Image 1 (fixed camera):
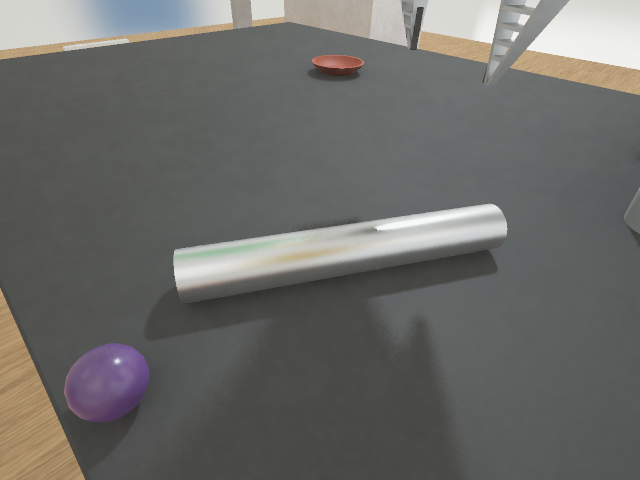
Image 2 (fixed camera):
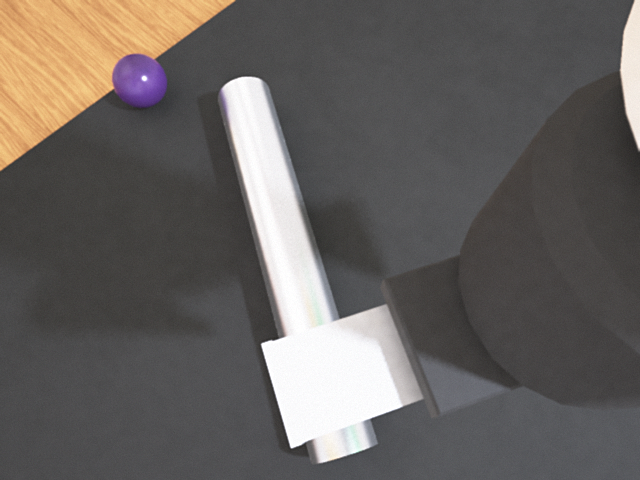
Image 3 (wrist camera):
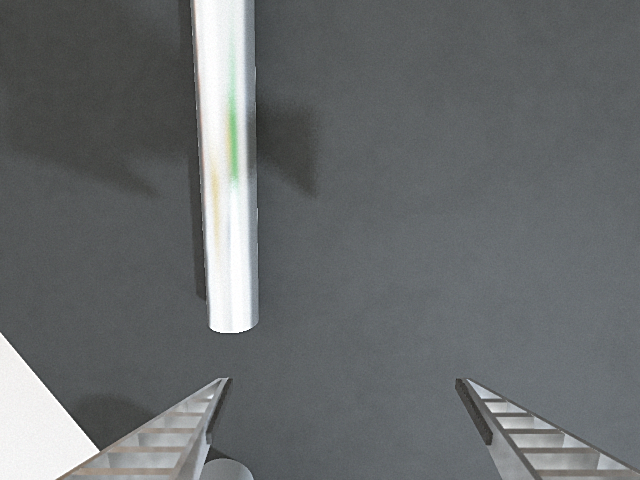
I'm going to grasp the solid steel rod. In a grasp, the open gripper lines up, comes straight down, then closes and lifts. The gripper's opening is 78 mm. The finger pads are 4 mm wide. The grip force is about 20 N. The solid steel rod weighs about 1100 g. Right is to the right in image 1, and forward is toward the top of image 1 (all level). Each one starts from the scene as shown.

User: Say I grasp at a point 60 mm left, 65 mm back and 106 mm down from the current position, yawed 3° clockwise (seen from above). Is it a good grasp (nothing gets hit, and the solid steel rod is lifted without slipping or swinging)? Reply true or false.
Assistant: false

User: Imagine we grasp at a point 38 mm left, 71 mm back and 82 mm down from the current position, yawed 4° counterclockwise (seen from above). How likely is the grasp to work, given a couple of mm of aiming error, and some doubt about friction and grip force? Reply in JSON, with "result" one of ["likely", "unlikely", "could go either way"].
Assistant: {"result": "could go either way"}
